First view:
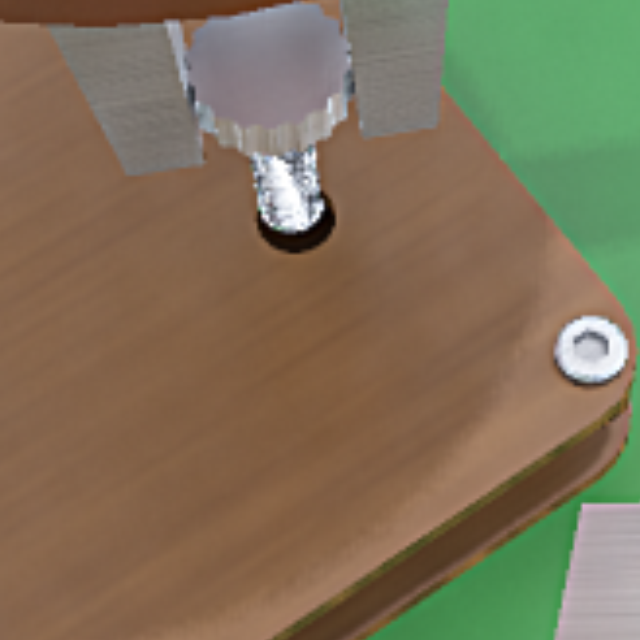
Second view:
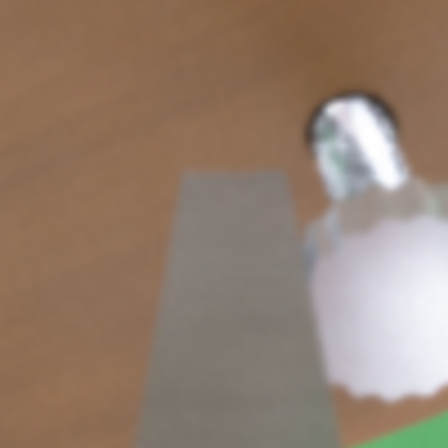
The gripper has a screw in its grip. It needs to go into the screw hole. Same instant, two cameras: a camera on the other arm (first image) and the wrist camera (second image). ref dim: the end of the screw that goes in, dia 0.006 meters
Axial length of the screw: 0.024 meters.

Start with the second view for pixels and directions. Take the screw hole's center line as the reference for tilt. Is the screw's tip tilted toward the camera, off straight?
No.
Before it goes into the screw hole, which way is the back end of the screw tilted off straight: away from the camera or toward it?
The back end is tilted 3.1° toward the camera.
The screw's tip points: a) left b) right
a
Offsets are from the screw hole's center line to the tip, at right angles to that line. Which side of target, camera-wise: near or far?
Near.
